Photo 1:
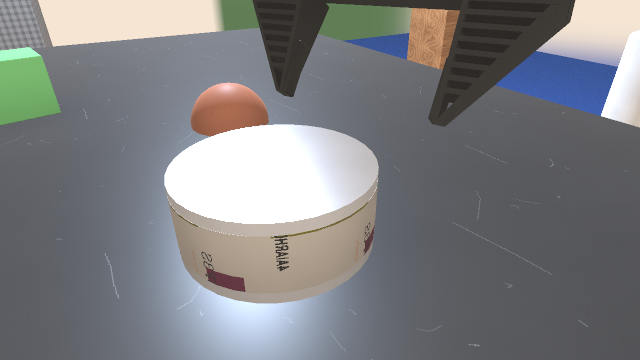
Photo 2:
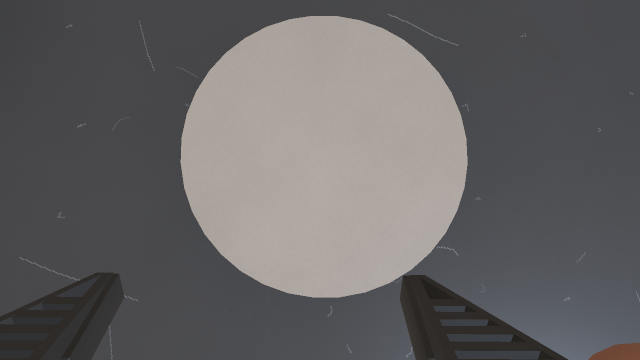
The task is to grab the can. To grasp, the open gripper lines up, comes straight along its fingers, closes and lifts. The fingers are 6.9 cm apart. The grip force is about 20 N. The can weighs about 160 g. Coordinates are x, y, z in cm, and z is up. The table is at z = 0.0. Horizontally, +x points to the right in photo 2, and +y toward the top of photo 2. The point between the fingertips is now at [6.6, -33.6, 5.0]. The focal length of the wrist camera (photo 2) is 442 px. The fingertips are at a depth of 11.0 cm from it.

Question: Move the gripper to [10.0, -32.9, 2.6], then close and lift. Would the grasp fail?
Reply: Yes.

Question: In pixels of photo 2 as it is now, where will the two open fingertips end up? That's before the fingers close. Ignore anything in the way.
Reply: [269, 251] and [492, 253]

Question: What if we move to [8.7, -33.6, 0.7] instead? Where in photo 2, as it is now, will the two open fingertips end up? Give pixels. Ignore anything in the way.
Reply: [236, 271] and [434, 273]

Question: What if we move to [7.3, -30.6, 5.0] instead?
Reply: [158, 165] and [425, 169]

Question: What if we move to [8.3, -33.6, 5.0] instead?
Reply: [191, 284] and [467, 286]
